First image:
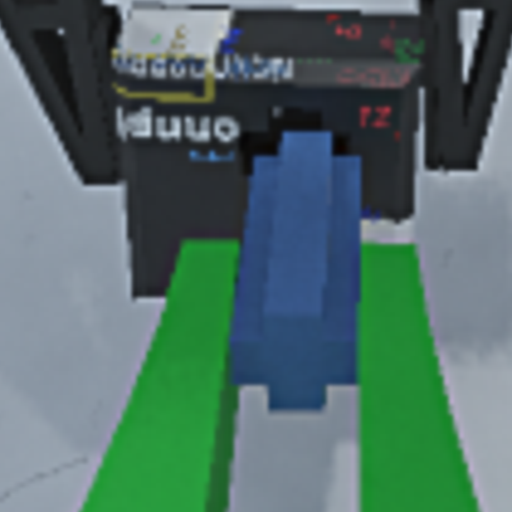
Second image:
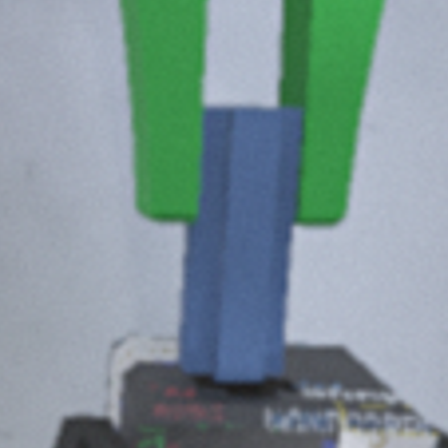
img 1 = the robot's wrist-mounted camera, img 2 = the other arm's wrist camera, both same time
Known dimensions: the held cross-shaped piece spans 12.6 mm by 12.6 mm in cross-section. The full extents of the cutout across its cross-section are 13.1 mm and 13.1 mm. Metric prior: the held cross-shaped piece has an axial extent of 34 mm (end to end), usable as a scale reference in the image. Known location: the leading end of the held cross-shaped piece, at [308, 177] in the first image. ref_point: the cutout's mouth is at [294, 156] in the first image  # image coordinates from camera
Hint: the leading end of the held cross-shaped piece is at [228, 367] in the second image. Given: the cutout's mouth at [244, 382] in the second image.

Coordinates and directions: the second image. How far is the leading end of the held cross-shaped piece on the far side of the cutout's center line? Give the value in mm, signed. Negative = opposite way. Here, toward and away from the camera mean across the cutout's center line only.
1.6
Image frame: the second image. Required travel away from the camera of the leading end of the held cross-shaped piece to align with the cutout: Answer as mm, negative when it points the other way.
-1.6
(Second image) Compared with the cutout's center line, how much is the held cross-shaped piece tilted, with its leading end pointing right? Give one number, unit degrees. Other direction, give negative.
2
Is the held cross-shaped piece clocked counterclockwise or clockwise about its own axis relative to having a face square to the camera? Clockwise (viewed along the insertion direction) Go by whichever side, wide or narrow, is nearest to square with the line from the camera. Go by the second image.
Counterclockwise
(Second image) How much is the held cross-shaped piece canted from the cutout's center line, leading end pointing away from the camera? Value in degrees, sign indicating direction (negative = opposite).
-1
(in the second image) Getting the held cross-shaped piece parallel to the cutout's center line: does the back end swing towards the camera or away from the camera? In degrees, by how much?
1 degree towards
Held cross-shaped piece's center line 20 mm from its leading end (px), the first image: [301, 279]
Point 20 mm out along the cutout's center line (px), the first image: [281, 252]
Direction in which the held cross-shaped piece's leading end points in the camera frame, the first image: [-0.01, -0.55, 0.84]
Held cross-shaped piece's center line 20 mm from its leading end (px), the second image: [239, 214]
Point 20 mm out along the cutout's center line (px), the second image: [259, 229]
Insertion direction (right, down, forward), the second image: [-0.05, 0.97, 0.22]
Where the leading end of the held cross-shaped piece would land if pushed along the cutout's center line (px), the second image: [227, 377]
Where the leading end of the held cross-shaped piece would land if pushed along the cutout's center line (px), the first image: [309, 171]
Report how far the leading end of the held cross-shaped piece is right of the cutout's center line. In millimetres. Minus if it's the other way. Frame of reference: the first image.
1.9
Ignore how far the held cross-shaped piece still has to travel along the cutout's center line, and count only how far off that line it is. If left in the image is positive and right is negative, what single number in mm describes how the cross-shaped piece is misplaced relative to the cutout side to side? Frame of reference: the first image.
-1.9 mm
